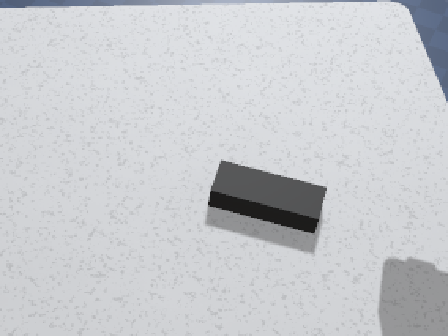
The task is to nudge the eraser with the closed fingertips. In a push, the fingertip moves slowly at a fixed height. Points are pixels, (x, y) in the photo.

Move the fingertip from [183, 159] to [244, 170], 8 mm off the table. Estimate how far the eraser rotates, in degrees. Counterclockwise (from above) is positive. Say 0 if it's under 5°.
-12
